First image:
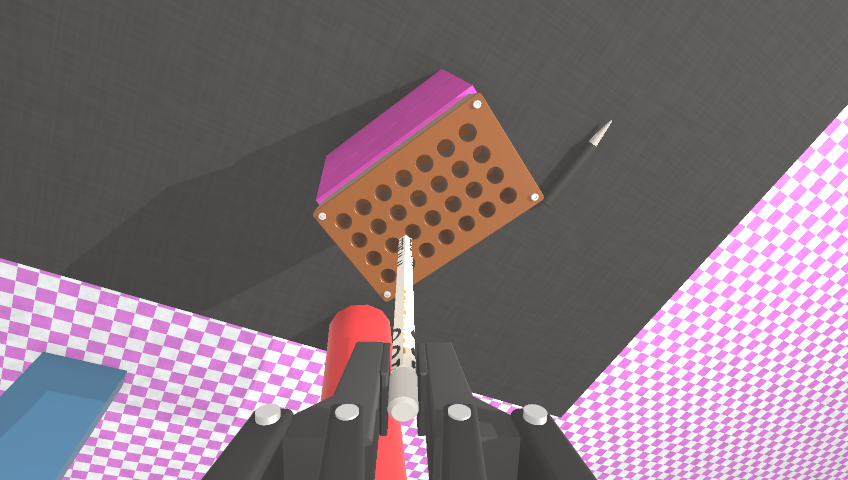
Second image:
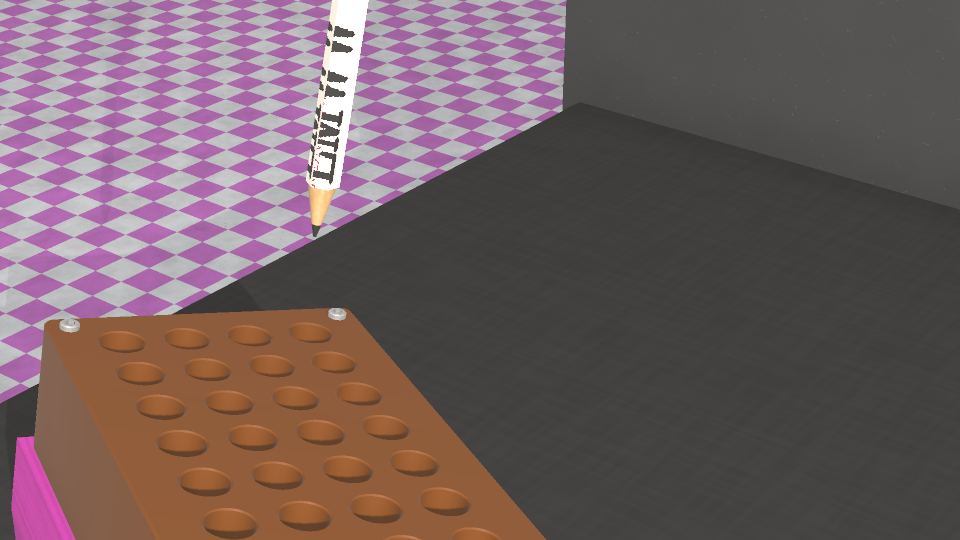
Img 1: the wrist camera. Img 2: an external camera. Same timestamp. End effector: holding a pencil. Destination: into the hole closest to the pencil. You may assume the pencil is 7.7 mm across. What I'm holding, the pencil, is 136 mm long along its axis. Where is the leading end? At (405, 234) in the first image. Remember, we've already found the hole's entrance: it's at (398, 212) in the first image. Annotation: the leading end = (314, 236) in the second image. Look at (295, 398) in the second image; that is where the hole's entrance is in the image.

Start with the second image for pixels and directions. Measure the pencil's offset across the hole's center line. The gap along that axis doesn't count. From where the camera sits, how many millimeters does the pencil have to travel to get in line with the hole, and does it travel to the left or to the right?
1.3 mm, to the right
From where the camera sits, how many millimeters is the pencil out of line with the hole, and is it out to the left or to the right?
1.3 mm, to the left
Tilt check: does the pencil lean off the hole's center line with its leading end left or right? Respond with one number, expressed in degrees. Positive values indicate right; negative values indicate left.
0
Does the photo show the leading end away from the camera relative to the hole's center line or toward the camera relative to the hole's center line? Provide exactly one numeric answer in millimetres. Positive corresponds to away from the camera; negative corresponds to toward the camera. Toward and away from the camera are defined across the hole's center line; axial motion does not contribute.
-5.1
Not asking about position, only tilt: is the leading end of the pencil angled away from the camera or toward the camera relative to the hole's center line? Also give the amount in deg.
0°
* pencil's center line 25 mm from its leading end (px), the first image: (405, 250)
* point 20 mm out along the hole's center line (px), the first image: (397, 221)
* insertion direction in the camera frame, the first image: [-0.04, -0.33, 0.94]
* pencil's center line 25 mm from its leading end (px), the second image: (330, 132)
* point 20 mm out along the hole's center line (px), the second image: (307, 323)
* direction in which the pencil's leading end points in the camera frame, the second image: [-0.18, 0.91, 0.38]
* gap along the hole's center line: 44.1 mm
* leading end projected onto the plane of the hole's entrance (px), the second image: (288, 407)
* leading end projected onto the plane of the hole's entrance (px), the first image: (405, 213)
